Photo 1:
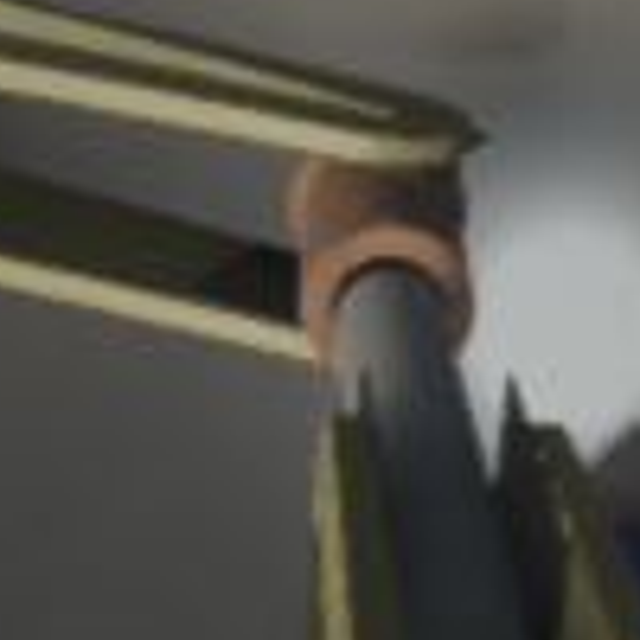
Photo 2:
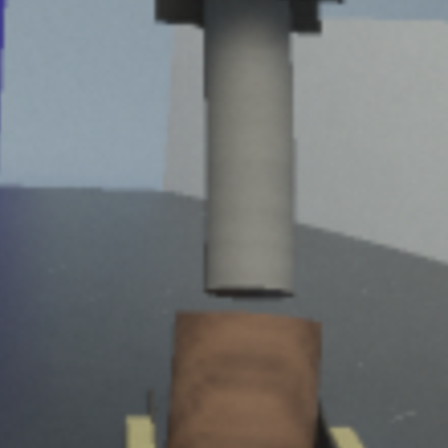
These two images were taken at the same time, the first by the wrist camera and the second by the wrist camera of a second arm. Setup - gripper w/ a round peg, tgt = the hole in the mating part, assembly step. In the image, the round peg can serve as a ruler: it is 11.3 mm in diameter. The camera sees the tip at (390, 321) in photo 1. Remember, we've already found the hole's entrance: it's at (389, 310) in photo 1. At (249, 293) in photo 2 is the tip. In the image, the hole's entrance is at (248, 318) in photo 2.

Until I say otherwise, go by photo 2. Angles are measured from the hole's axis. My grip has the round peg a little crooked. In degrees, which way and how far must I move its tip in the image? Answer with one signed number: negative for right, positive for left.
2.4°
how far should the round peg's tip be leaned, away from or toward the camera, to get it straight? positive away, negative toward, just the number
+1.7°
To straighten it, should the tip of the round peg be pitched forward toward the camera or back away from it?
The tip should be pitched back away from the camera.
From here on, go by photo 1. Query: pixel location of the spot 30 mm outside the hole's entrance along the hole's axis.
(401, 450)
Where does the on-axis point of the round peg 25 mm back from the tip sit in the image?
(412, 430)
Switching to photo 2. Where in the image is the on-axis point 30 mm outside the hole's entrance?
(258, 83)
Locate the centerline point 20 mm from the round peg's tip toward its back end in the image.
(249, 136)
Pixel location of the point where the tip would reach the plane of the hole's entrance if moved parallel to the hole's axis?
(248, 318)
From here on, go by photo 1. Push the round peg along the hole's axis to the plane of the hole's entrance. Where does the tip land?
(389, 309)
